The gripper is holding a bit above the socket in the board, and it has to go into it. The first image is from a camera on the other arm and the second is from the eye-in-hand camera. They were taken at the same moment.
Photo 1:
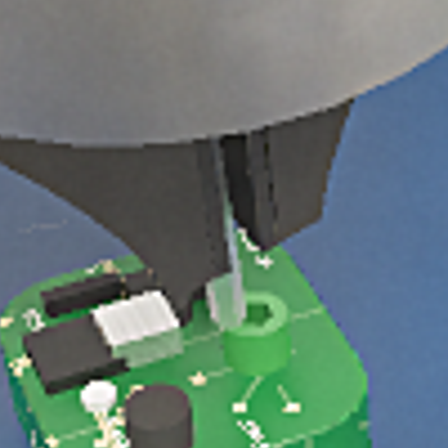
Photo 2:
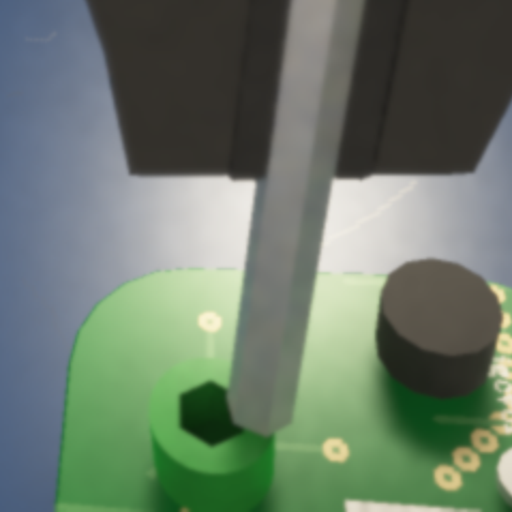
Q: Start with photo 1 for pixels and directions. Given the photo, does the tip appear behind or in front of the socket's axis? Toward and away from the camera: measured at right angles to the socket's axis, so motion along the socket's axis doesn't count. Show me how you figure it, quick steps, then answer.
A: Photo 1: tip at (229,317), socket at (253,314)
Photo 2: tip at (258,412), socket at (211,412)
Let g be the gap along the axis, d the offset away from photo 1's camera, and s the offset to the right in photo 1
s ≈ -2.8 mm
In photo 1 it looks 0.0 mm out along the axis: 0.77 g + 0.64 d = 0.0
In photo 2 it looks 0.1 mm out along the axis: 0.49 g - 0.83 d + 0.28 s = 0.1
Solving: g = 0.6 mm, d = -0.7 mm
=> In front
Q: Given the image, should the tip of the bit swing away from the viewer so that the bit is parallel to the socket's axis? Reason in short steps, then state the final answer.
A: If it were straight, the bit would be seen about 50° from end-on
It's seen about 35° from end-on
Its upper end leans 50 - 35 = 15° toward the viewer, so its tip points away from the viewer
=> No
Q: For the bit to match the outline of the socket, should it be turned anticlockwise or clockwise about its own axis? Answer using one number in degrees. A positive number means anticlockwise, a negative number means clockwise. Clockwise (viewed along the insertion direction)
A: -10
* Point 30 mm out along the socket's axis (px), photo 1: (231,95)
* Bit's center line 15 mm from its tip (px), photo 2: (287,219)
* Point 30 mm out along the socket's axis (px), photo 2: (197,69)
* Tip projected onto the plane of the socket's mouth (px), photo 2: (258,417)
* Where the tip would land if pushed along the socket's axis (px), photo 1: (229,320)
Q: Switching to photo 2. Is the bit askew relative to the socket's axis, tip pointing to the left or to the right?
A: Left
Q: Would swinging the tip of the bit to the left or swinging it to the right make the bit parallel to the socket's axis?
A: Right
